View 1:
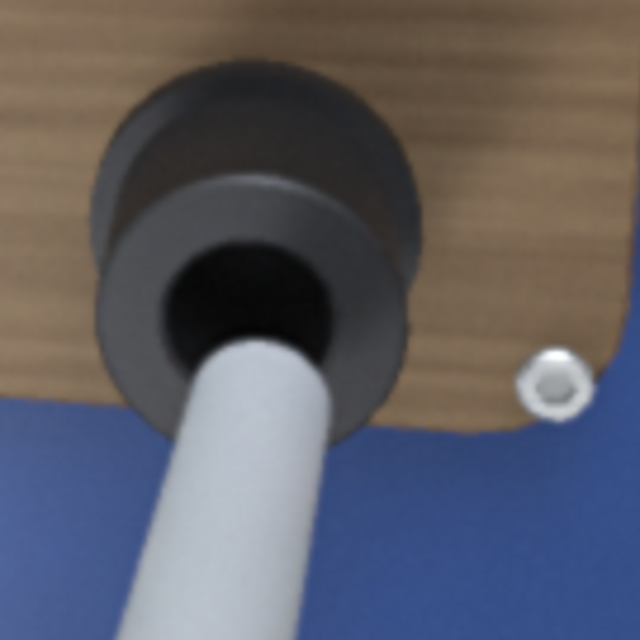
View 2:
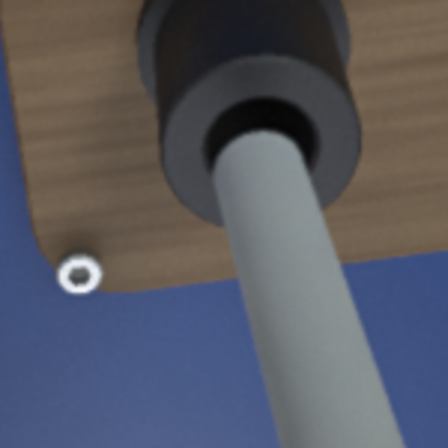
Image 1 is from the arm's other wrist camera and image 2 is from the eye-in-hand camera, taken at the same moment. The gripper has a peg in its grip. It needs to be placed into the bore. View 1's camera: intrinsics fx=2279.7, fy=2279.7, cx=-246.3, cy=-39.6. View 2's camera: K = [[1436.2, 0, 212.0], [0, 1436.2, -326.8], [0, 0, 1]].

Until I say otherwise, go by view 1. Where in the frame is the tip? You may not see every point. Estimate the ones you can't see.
[261, 399]
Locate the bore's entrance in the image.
[249, 324]
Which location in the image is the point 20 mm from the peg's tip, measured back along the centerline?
[231, 530]
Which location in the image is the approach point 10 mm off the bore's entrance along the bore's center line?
[247, 380]
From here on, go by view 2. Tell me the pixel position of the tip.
[256, 165]
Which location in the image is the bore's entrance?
[261, 147]
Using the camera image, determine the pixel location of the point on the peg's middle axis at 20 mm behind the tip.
[296, 298]
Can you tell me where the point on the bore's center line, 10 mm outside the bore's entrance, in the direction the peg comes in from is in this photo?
[272, 206]
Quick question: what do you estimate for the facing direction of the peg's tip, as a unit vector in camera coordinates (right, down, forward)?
[-0.15, -0.28, 0.95]
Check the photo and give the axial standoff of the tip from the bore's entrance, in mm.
6.8
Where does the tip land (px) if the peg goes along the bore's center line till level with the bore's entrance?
[250, 127]
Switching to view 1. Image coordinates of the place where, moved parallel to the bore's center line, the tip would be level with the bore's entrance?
[262, 360]
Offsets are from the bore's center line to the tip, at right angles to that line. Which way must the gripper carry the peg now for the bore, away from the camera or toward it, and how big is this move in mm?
Toward the camera, 2.8 mm.
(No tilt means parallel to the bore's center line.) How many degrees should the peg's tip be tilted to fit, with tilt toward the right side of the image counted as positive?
-5°
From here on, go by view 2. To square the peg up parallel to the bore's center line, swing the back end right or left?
Left
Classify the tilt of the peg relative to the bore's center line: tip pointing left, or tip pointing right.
Left
